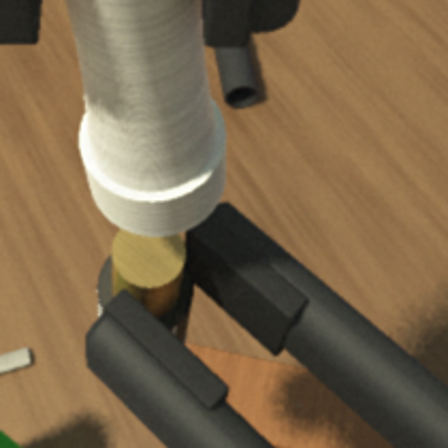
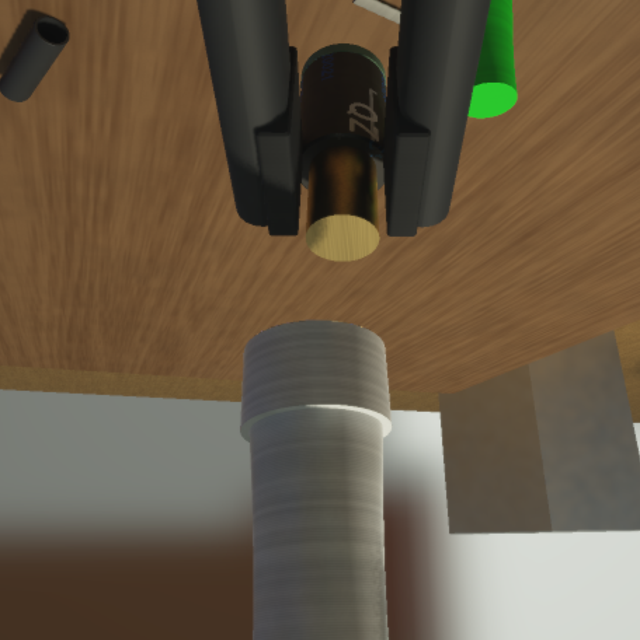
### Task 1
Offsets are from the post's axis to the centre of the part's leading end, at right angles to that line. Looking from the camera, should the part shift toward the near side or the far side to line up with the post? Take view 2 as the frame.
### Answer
Near side

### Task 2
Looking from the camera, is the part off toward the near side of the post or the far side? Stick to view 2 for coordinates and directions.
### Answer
Far side

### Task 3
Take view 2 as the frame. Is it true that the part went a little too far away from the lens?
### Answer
Yes

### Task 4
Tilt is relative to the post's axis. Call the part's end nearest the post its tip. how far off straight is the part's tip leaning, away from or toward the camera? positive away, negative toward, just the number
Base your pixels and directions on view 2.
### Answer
-5.1°

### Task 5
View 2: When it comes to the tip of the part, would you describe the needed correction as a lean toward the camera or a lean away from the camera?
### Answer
Away

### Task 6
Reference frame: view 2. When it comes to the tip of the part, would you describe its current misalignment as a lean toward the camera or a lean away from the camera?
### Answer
Toward

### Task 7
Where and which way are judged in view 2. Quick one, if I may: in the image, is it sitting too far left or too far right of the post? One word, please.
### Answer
left

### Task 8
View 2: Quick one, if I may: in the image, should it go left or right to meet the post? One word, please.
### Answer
right

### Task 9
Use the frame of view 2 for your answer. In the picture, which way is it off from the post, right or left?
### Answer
left

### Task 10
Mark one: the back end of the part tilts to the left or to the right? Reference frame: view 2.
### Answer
right
